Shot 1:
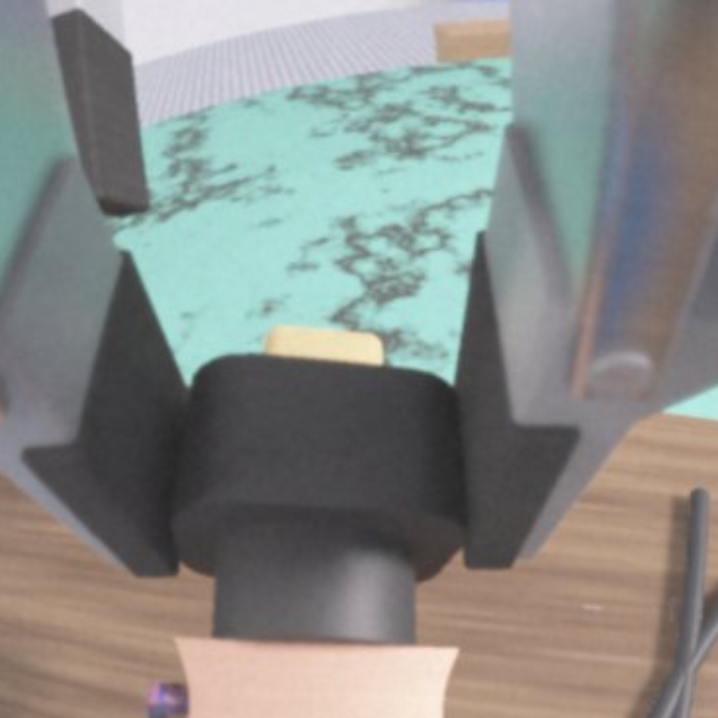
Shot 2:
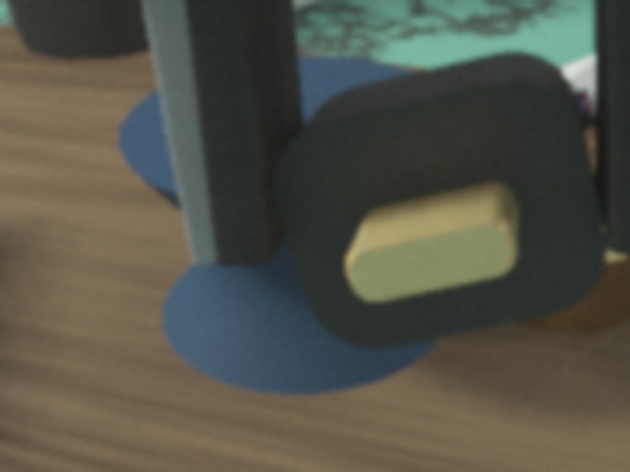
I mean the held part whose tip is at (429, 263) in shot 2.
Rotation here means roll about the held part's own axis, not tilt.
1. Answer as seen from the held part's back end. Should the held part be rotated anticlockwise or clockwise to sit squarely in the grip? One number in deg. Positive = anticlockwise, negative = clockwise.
+12

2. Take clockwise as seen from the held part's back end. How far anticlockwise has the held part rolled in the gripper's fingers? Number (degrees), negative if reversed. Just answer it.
-12
